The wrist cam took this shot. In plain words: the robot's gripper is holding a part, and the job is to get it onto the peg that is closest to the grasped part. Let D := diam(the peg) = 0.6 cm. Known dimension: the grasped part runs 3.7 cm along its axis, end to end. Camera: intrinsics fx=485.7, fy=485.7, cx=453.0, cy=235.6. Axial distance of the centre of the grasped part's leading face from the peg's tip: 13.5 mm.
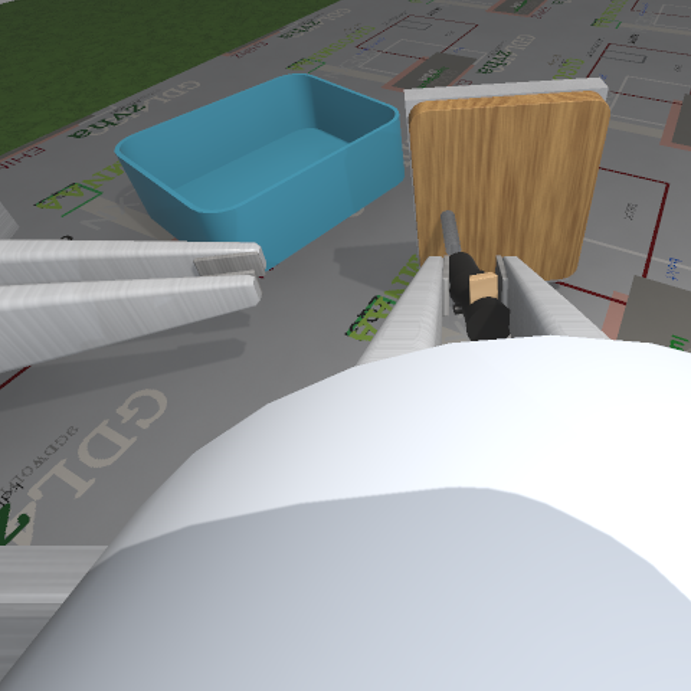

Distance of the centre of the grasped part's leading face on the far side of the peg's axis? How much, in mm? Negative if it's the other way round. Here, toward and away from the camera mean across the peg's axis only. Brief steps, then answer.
Leading end at (458, 265), peg at (453, 250)
Gap along the axis ≈ 13.5 mm
Pushed straight on, it lands at (454, 240)
Its miss has a component of 9.4 px nearer to the camera
Scale that way ≈ 1.93 px/mm
Offset = 9.4 / 1.93 = 4.9 mm
Answer: -4.9
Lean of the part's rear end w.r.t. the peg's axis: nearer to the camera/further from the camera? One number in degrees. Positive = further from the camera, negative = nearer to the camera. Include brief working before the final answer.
If it were straight, the part would be seen about 45° from end-on
It's seen about 32° from end-on
Its rear end leans 45 - 32 = 13° nearer to the camera, so its leading end points further from the camera
Answer: -13
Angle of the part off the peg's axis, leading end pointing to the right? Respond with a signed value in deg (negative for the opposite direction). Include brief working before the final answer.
Leading end at (458, 265)
30 mm back along its center line: (483, 312)
If it were straight, that would be at (470, 333)
The difference has a component of 16.0 px to the right
At about 3.26 px/mm, that's 16.0 / 3.26 = 4.9 mm
Its rear end leans asin(4.9 / 30) = 9° that way, so its leading end points to the left
Answer: -9
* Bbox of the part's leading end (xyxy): [443, 251, 473, 279]
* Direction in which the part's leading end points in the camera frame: [-0.24, -0.42, 0.88]
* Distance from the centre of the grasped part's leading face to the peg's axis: 5.0 mm
